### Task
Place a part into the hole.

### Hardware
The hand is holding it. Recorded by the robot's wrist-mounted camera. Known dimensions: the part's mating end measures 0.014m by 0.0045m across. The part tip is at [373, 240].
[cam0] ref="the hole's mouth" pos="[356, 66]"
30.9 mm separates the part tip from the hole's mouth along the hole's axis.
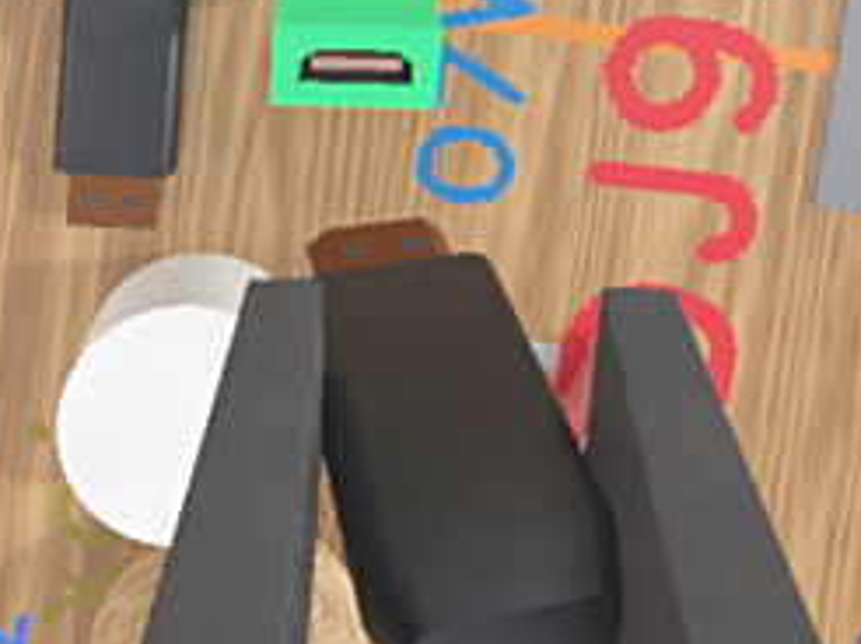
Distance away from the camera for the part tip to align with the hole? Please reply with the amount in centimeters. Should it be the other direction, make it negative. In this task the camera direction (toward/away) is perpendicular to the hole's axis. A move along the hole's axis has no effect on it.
-0.3

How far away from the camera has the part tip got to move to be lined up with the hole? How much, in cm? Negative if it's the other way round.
-0.3

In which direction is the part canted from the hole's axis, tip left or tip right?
left

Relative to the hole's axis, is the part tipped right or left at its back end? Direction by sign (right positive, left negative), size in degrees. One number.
11

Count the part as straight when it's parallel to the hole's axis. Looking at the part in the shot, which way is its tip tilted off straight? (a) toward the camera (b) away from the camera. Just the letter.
a

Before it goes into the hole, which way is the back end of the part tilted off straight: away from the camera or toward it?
The back end is tilted 2° away from the camera.

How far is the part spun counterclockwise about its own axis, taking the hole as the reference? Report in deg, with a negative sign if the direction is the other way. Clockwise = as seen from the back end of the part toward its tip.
2

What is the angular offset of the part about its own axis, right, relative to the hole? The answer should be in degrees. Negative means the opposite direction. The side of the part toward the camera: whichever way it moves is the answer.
-2

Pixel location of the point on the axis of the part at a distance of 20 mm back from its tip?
[424, 382]

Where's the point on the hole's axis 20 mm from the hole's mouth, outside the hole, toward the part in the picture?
[358, 153]

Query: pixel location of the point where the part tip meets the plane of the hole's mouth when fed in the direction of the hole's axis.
[367, 89]
